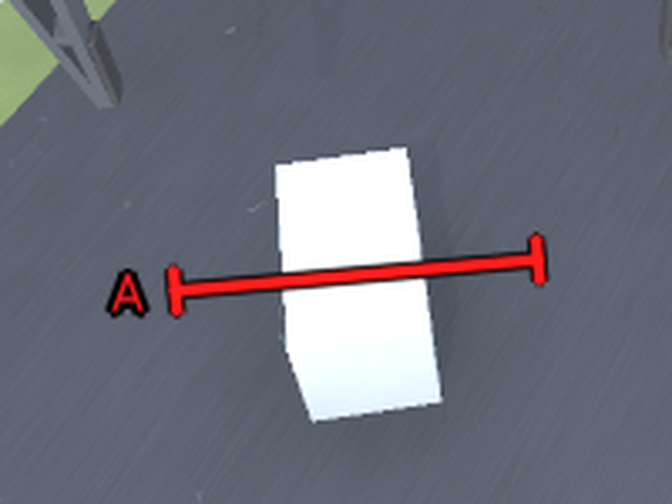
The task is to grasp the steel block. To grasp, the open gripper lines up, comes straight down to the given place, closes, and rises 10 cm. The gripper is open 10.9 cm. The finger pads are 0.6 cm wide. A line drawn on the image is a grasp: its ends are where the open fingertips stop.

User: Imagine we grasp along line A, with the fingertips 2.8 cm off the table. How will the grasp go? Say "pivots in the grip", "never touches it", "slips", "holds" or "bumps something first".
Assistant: holds
